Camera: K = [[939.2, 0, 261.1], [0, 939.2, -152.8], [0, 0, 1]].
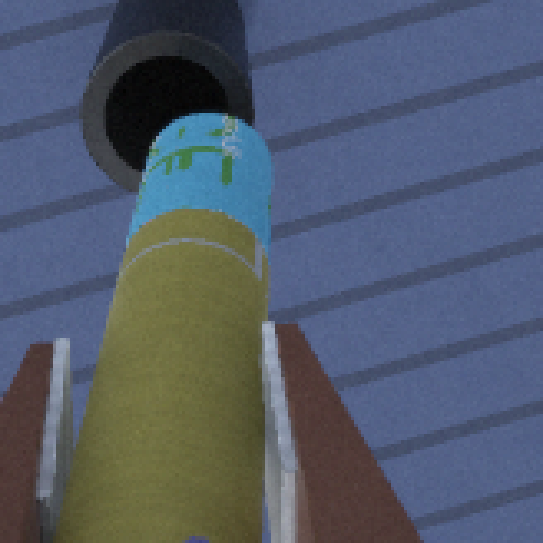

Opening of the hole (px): (167, 116)

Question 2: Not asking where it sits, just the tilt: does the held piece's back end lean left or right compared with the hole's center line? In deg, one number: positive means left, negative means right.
4

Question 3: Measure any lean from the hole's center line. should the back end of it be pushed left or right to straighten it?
right
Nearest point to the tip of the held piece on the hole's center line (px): (165, 132)
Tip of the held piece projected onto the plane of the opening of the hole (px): (210, 149)

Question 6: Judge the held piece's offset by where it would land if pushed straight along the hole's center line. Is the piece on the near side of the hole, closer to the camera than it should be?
No
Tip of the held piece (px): (210, 166)
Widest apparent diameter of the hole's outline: 127 px
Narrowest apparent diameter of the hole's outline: 121 px
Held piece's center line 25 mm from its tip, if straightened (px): (209, 258)
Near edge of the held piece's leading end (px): (213, 111)

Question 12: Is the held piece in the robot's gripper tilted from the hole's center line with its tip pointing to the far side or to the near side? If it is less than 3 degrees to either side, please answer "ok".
Near side

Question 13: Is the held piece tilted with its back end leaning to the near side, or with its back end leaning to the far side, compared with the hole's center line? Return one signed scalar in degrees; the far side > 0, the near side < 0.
10
